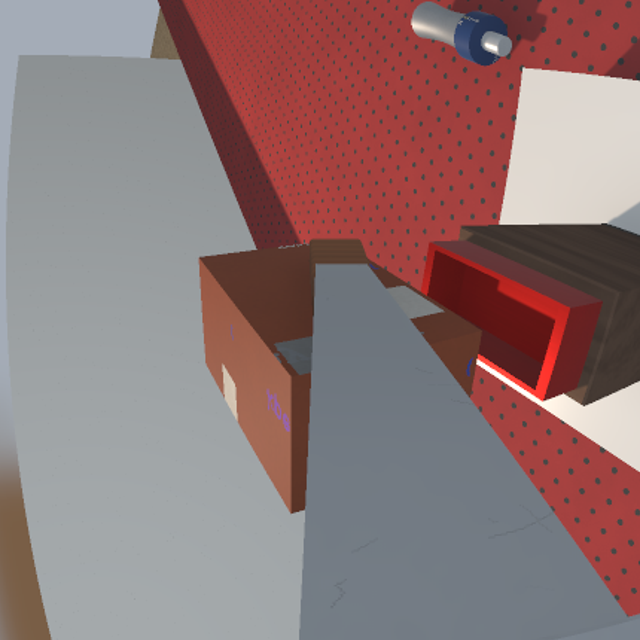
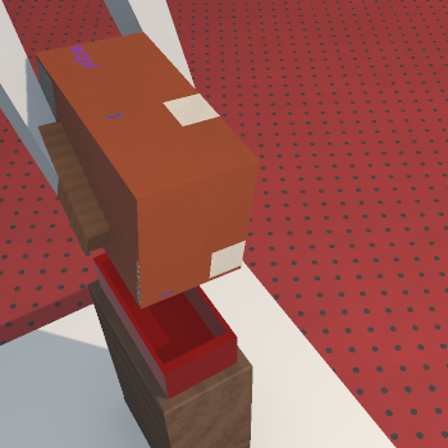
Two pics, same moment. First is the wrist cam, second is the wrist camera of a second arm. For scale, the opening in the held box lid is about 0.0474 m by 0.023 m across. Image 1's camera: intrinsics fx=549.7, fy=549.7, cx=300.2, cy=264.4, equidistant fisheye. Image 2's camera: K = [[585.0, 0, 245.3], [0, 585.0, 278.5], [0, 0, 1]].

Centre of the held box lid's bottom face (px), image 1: (393, 335)
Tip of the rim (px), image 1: (482, 314)
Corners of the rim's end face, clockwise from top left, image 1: (429, 241), (570, 307), (542, 401), (415, 319)
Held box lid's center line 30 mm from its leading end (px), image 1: (251, 365)
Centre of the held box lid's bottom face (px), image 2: (143, 217)
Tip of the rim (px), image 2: (161, 295)
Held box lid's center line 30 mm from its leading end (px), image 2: (141, 114)
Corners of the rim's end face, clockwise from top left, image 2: (92, 258), (158, 229), (237, 336), (163, 375)
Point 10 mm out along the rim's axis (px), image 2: (157, 273)
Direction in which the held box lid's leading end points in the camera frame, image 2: [-0.12, 0.63, 0.77]
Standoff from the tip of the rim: 28.8 mm
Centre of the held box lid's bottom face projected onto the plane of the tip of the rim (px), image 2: (156, 288)
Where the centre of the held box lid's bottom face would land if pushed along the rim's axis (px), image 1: (490, 319)

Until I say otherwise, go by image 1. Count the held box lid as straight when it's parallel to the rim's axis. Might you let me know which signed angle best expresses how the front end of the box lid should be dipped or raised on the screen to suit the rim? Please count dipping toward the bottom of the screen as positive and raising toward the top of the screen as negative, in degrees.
+3°

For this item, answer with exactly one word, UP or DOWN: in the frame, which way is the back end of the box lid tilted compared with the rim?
DOWN

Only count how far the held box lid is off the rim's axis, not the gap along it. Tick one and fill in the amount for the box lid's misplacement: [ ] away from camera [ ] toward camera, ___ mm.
Toward camera, 2.5 mm

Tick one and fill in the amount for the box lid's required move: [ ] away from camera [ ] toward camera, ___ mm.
Away from camera, 2.5 mm

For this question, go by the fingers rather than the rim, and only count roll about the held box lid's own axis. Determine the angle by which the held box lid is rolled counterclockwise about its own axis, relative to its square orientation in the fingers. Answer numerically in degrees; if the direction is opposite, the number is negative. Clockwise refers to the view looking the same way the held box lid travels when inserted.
0

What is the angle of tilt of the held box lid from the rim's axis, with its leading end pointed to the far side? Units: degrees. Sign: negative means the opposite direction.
-6

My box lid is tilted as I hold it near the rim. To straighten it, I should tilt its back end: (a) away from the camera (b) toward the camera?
b
